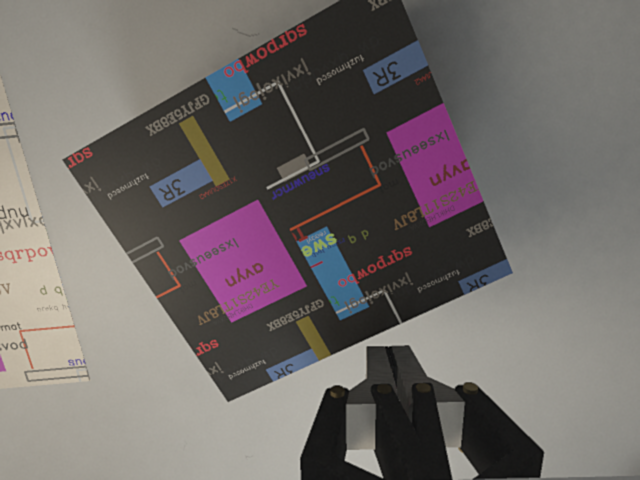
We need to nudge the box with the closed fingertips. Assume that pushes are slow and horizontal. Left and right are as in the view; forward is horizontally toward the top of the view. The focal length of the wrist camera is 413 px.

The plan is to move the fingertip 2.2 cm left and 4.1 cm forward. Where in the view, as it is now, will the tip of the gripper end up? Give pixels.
[332, 267]

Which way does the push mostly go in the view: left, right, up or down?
up

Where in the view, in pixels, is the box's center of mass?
[300, 200]

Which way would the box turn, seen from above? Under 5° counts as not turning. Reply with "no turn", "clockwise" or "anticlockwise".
no turn

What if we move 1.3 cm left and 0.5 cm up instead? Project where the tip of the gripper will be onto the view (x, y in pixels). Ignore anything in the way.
[356, 372]

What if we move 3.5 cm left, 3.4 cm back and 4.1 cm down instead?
[303, 378]
